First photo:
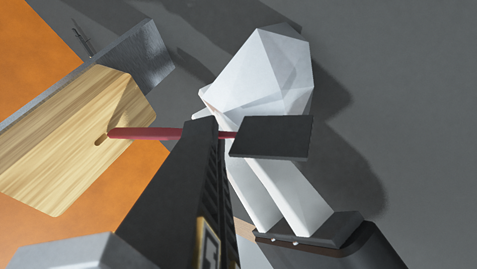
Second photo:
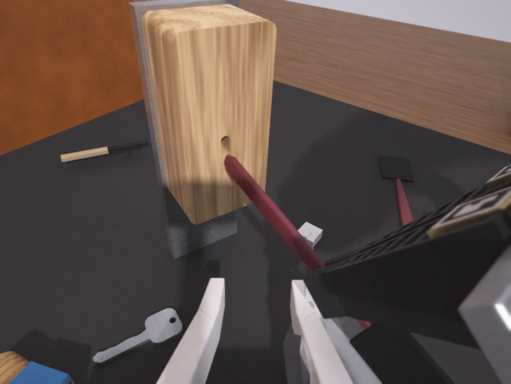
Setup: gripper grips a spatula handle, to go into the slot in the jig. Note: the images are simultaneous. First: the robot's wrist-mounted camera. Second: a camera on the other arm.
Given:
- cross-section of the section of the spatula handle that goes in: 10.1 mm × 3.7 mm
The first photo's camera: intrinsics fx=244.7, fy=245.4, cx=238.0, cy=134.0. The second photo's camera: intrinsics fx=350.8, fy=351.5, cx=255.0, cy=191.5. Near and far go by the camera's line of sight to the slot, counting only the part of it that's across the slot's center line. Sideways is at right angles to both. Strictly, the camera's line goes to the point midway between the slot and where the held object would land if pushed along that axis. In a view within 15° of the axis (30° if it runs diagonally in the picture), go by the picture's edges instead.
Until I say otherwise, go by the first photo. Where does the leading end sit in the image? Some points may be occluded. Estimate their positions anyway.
(109, 132)

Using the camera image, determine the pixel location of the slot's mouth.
(101, 139)

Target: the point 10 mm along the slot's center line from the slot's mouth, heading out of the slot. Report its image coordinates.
(109, 144)

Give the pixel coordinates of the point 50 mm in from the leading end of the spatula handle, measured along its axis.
(164, 133)

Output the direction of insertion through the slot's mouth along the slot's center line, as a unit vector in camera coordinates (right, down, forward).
[-0.83, -0.31, 0.47]

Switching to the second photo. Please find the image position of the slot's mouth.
(225, 146)

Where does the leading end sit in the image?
(226, 158)

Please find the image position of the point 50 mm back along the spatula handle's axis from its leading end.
(288, 232)

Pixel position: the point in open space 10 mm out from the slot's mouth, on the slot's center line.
(235, 155)

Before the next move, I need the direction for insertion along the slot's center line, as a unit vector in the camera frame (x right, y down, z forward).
[-0.54, -0.54, 0.64]

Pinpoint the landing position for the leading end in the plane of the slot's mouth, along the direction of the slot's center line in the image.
(225, 158)

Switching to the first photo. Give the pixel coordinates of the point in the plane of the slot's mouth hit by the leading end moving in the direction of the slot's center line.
(109, 132)

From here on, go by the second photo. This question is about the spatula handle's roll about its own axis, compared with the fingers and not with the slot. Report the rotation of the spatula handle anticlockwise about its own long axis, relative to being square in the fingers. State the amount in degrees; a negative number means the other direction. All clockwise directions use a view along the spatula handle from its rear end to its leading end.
0.0

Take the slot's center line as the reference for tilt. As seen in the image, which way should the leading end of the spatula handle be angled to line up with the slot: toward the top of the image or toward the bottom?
bottom

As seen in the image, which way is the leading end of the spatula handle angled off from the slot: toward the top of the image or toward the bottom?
top

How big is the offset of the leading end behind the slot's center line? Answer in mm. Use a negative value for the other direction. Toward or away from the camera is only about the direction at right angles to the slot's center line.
6

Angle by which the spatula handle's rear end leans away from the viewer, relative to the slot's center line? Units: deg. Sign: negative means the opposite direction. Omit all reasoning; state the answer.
17.5

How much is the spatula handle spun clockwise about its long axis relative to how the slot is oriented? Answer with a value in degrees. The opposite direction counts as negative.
5.8

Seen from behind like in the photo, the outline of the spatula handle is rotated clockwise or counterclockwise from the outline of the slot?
clockwise
